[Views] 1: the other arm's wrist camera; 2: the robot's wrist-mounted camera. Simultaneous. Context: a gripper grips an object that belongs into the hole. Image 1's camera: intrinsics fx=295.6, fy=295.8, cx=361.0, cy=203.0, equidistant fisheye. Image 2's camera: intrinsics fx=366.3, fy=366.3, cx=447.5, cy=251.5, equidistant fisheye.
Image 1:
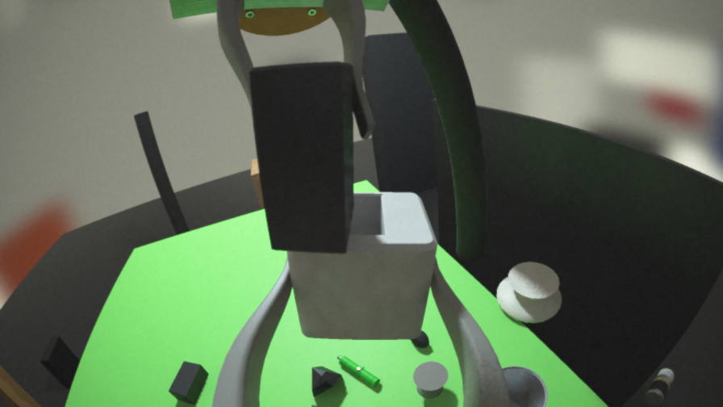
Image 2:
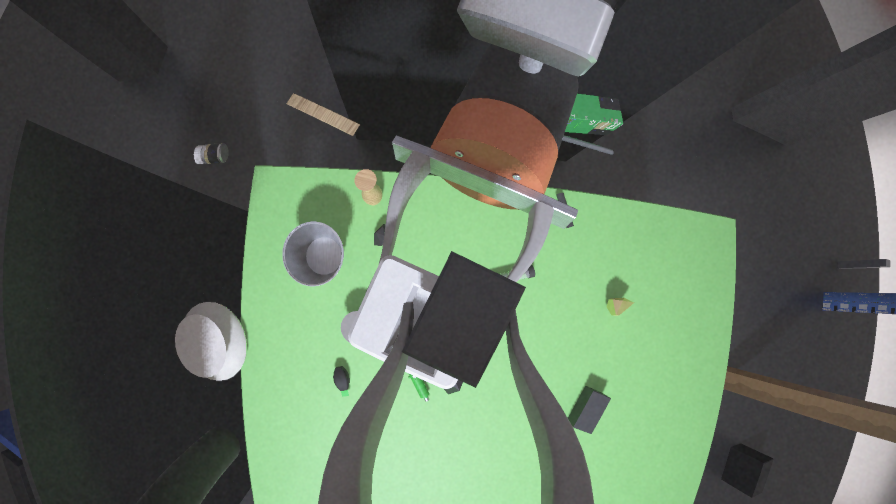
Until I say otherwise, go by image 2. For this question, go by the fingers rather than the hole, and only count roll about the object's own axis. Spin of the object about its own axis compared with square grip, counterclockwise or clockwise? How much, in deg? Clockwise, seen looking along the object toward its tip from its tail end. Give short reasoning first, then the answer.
Across its tip, its midline runs from (439, 299) to (484, 321)
Square in the fingers, that would run from (437, 310) to (487, 310)
So it's rolled about 26° clockwise
=> Clockwise, 26°
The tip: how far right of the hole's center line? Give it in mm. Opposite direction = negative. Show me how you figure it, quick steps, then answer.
Tip at (462, 310), hole at (423, 330)
Gap along the axis ≈ 1.5 mm
Pushed straight in, it lands at (462, 310)
Its miss has a component of 39.2 px right
Scale that way ≈ 2.1 px/mm
Offset = 39.2 / 2.1 = 18.7 mm
=> 18.7
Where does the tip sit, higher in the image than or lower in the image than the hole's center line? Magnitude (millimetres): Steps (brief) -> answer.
Tip at (462, 310), hole at (423, 330)
Gap along the axis ≈ 1.5 mm
Pushed straight in, it lands at (462, 310)
Its miss has a component of 20.6 px up in the image
Scale that way ≈ 2.08 px/mm
Offset = 20.6 / 2.08 = 9.9 mm
=> Higher, 9.9 mm
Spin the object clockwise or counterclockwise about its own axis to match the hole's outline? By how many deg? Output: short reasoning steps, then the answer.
Across its tip, its midline runs from (439, 299) to (484, 321)
Matched to the hole, that would run from (439, 300) to (485, 320)
So it's rolled about 2° clockwise
=> Counterclockwise, 2°
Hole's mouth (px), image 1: (352, 211)
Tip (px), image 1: (317, 227)
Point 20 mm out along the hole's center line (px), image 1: (352, 168)
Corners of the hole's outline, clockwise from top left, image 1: (327, 194), (381, 194), (385, 233), (316, 232)
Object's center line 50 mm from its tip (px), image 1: (309, 95)
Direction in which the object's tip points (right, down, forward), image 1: [0.00, 0.90, 0.44]
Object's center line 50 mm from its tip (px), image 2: (463, 318)
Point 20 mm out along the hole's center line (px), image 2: (418, 335)
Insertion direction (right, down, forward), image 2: [0.03, 0.11, 0.99]
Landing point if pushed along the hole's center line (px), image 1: (317, 230)
